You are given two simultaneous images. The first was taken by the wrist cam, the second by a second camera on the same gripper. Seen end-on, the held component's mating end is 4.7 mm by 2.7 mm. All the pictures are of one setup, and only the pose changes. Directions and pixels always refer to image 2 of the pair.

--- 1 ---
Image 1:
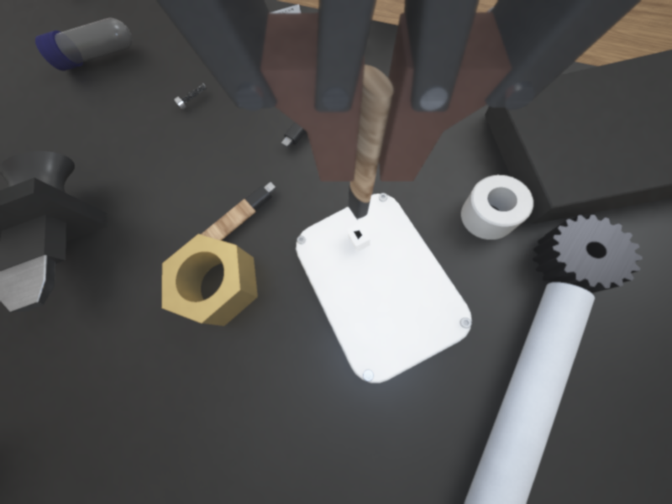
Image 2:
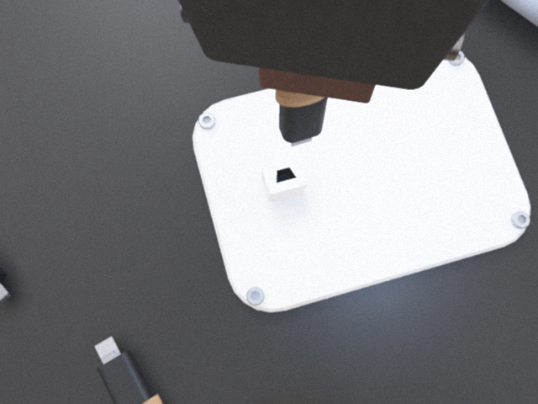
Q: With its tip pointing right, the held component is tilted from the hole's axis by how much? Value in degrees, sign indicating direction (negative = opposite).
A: +3.6
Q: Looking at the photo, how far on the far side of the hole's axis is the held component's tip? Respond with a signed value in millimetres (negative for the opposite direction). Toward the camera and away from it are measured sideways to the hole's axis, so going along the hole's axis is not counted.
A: +1.0
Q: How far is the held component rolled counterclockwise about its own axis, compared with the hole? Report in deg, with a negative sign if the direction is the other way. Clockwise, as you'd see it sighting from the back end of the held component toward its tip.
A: +2.1
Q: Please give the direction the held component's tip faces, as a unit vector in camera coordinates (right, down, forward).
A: [0.00, 0.37, 0.93]

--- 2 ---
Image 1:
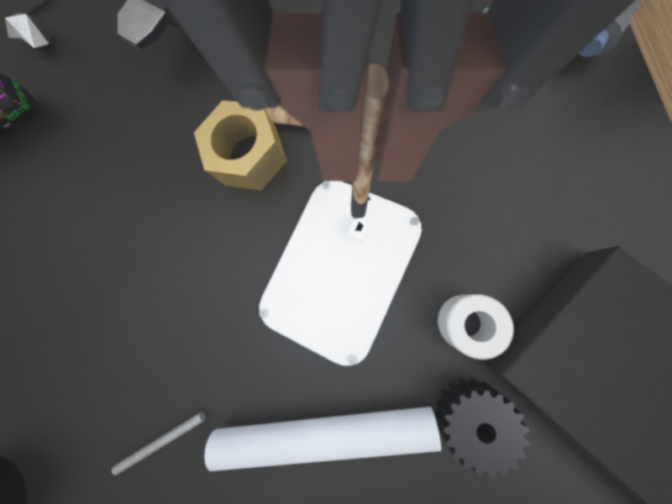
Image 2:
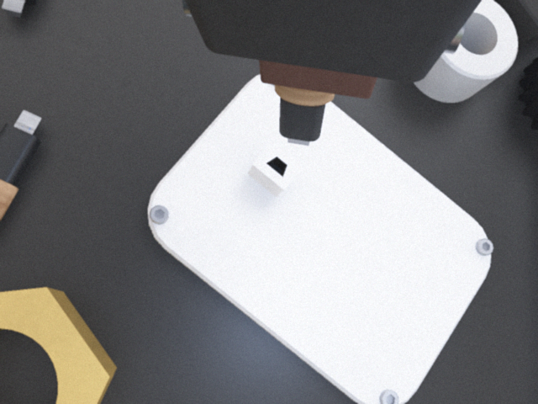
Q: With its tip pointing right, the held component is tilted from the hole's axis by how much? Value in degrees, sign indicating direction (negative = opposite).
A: +11.4
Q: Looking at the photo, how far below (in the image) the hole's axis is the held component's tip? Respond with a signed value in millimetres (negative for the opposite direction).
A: +0.1
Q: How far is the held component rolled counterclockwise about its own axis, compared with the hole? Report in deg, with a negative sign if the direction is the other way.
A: +26.4
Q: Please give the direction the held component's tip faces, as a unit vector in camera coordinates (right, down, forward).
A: [0.00, 0.37, 0.93]

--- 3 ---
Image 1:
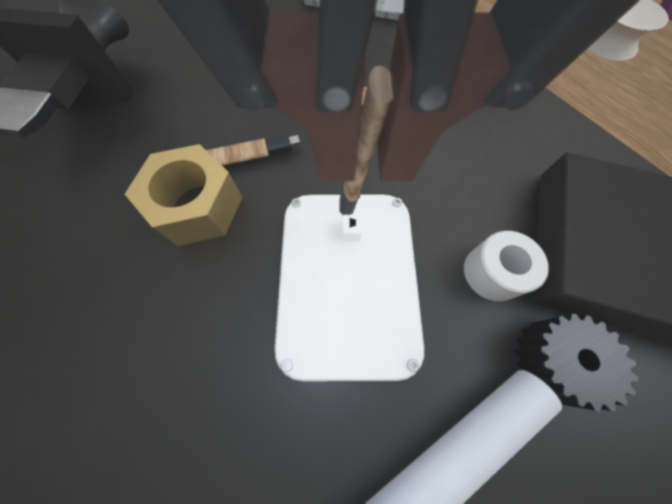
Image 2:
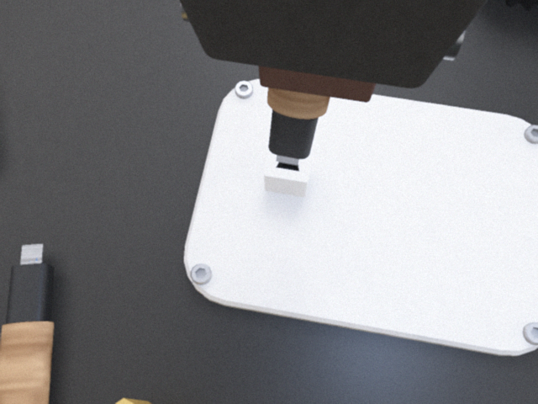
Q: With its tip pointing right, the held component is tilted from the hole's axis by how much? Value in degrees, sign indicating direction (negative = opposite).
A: -3.1
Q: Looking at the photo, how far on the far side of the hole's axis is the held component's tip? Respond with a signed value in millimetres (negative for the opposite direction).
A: -3.8
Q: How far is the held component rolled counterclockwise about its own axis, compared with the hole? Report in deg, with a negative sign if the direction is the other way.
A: 0.0
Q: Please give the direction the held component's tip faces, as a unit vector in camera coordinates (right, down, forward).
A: [-0.06, 0.46, 0.89]

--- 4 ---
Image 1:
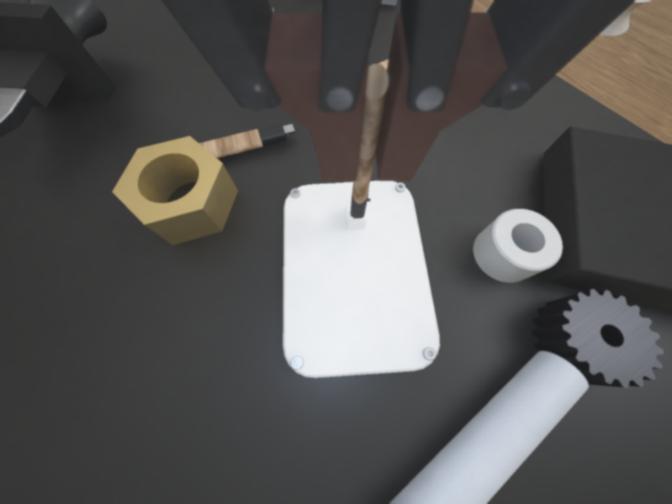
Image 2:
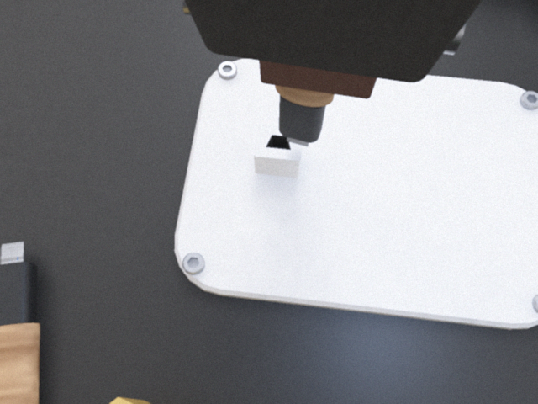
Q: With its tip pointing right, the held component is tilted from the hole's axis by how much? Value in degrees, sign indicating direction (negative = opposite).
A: 0.0
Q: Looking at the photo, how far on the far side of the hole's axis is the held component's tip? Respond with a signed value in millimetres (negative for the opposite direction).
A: -0.5
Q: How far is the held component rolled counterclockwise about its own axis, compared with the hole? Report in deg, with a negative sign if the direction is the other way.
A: -10.6
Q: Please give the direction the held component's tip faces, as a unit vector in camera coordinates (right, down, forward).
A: [0.00, 0.37, 0.93]

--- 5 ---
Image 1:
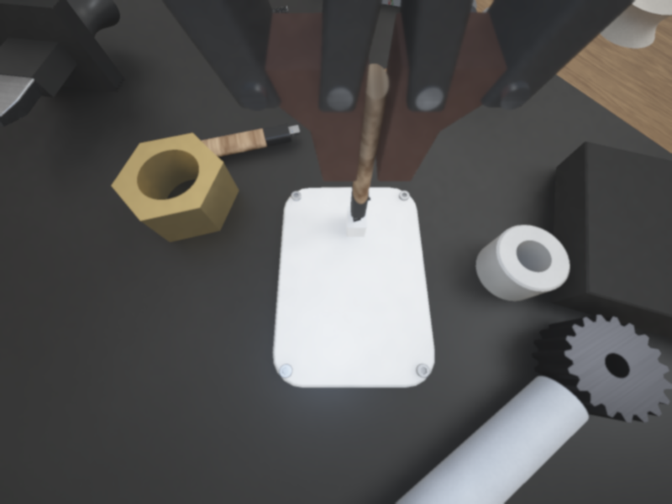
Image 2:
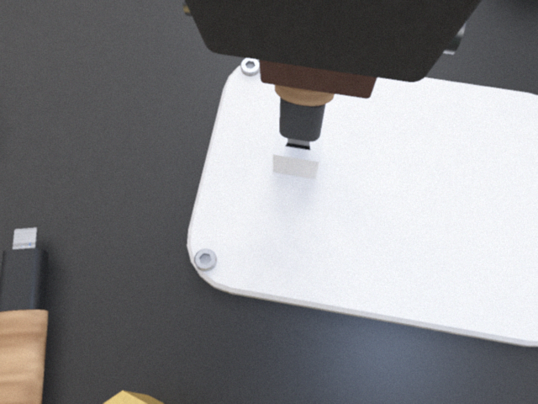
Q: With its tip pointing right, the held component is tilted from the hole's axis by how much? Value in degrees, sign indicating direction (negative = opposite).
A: 0.0
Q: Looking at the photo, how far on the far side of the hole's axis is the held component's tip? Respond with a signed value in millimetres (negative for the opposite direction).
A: 0.0
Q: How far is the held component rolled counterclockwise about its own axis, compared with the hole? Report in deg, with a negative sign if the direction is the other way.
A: 0.0
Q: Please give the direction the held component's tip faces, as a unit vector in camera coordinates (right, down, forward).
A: [0.00, 0.37, 0.93]

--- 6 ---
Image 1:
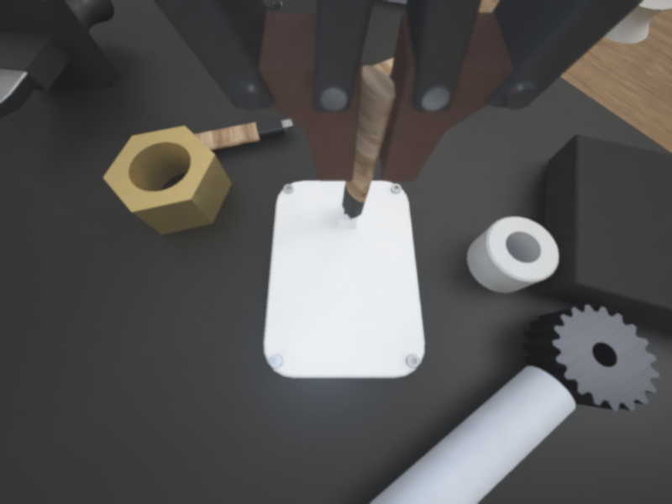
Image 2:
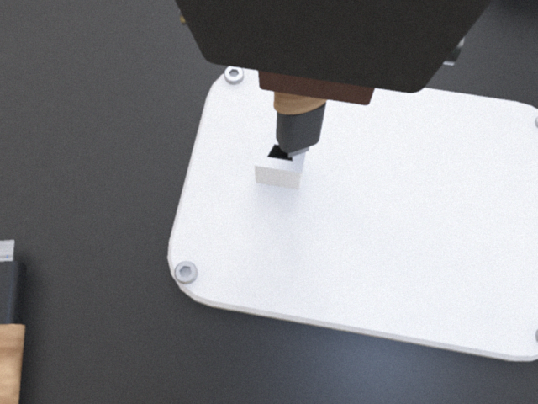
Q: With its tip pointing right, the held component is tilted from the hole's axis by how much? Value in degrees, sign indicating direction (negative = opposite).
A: -0.7
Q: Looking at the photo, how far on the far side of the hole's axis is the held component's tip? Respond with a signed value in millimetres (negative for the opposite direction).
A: +0.7
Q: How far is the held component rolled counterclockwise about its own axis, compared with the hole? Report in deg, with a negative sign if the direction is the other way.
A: +31.7
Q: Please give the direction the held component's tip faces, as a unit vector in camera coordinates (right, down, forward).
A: [-0.01, 0.42, 0.91]
